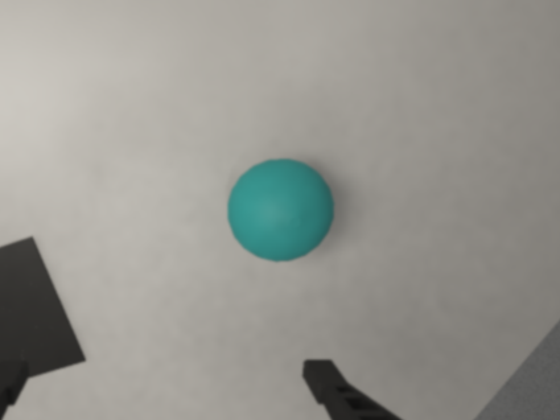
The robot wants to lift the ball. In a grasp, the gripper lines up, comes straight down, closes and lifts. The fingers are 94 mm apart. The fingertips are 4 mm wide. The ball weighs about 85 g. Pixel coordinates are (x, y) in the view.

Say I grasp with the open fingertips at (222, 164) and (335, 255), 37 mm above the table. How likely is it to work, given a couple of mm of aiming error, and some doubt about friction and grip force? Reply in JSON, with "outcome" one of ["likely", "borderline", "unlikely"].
{"outcome": "likely"}
